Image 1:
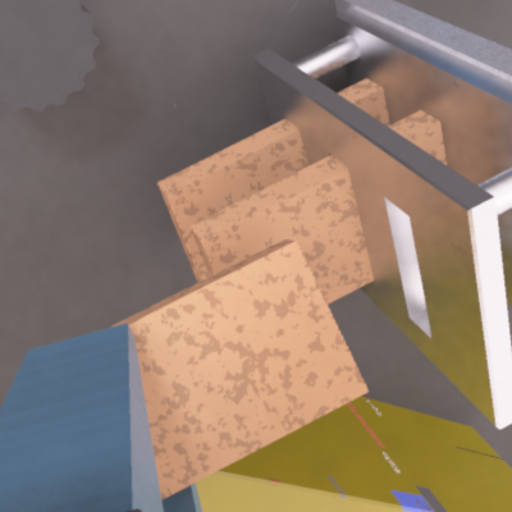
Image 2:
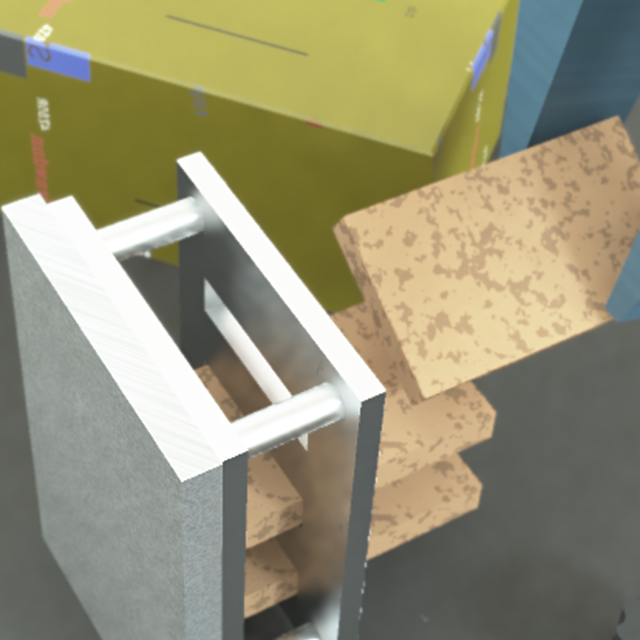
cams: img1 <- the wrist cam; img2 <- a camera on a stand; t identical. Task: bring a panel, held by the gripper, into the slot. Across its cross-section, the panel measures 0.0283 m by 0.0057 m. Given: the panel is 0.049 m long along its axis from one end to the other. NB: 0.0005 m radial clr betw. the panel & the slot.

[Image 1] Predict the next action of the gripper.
Twist the panel 31° clockwise, as seen from its tail end. Then push it straight in.

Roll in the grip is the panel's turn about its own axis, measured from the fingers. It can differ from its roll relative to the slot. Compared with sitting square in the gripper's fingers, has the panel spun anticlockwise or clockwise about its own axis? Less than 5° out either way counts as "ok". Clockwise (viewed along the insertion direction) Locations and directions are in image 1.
Anticlockwise

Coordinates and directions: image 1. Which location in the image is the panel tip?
(327, 313)

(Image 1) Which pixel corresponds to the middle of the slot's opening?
(409, 271)

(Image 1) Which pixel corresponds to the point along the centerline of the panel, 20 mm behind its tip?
(223, 366)

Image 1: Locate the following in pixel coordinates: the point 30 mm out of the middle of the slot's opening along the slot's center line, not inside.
(255, 350)

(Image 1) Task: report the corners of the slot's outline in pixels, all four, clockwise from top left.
(384, 197), (409, 216), (432, 339), (409, 317)

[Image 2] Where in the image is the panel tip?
(377, 312)

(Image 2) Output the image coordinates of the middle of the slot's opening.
(279, 352)

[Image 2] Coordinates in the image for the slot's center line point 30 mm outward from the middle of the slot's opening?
(458, 279)

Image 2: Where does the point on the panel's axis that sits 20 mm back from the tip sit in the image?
(493, 265)

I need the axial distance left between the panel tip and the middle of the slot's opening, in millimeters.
16.1

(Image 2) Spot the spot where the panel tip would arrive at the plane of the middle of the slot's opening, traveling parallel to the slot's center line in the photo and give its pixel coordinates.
(279, 352)

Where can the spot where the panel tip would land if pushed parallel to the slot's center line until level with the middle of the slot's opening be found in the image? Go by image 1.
(408, 271)
